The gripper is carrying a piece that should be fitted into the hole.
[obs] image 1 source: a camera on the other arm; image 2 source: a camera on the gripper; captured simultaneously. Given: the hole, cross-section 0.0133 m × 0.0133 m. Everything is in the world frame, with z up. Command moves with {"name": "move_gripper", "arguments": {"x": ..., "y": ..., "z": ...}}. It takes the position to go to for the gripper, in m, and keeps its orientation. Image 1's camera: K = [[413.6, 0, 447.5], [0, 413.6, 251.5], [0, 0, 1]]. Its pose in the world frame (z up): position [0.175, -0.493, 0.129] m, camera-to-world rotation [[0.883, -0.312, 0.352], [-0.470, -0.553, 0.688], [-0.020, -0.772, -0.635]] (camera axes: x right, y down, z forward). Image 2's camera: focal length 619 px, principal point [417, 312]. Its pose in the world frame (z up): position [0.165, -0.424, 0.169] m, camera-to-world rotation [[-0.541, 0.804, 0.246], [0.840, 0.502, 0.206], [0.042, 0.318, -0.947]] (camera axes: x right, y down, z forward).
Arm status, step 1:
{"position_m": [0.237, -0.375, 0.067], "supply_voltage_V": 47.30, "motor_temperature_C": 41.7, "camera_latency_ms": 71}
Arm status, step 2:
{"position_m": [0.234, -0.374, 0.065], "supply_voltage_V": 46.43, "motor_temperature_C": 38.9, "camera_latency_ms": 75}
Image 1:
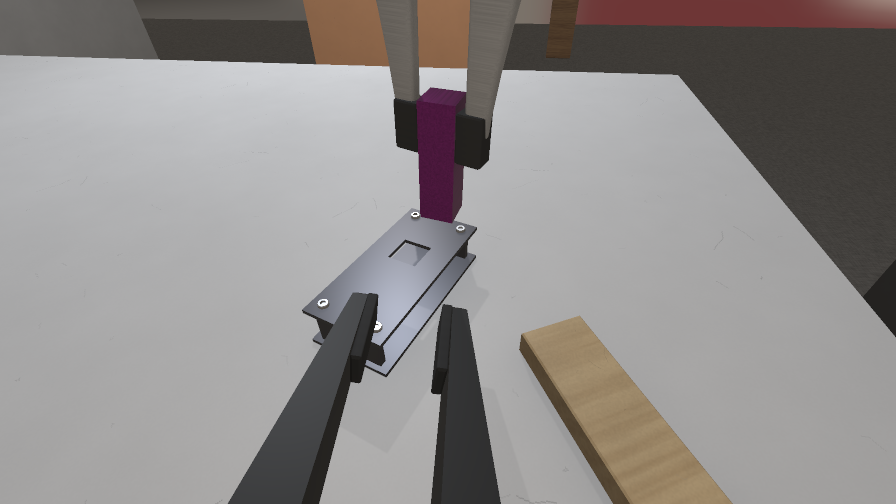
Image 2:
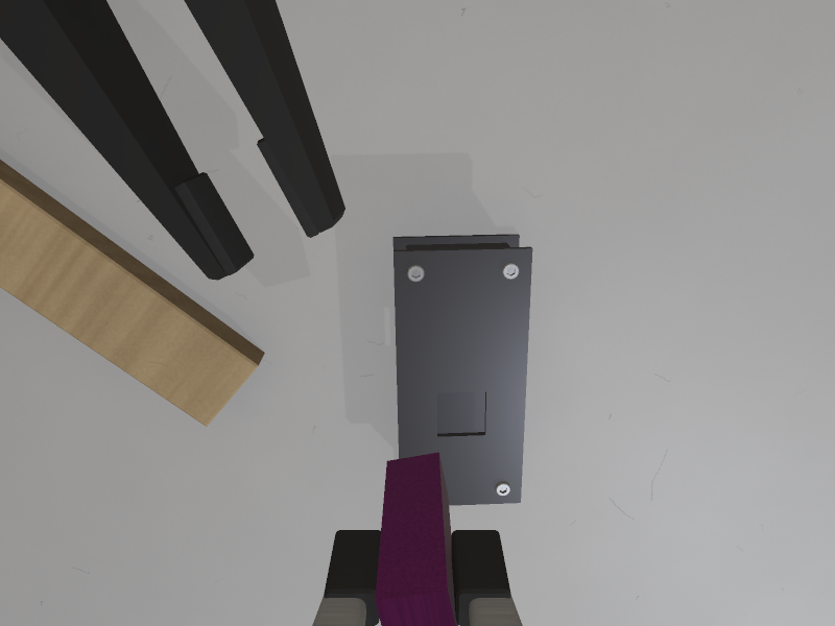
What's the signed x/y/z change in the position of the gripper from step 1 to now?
[-0.003, 0.001, -0.002]
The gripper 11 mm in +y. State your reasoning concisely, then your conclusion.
Now at [0.234, -0.374, 0.065]
Move by [0.000, 0.011, 0.000]
x: 0.234 + 0.000 = 0.234
y: -0.374 + 0.011 = -0.363
z: 0.065 + 0.000 = 0.065
Answer: {"name": "move_gripper", "arguments": {"x": 0.234, "y": -0.363, "z": 0.065}}
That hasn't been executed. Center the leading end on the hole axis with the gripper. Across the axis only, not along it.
{"name": "move_gripper", "arguments": {"x": 0.222, "y": -0.366, "z": 0.065}}
